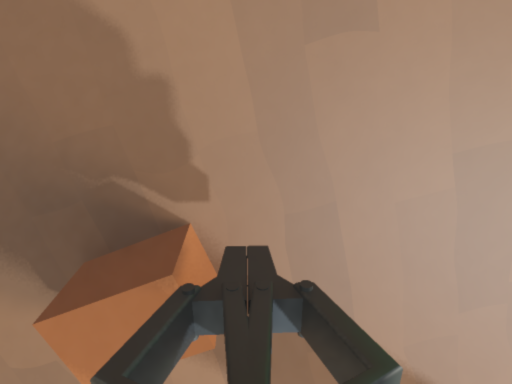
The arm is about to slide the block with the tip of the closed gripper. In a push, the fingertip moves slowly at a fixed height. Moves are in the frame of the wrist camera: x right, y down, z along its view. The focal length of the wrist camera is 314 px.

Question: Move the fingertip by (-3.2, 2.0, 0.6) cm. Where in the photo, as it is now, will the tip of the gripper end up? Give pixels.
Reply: (178, 300)

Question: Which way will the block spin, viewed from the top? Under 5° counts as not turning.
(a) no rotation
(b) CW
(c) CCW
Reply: a

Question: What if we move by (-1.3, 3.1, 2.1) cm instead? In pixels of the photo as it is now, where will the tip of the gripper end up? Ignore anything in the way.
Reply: (223, 312)

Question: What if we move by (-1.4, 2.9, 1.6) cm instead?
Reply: (220, 310)
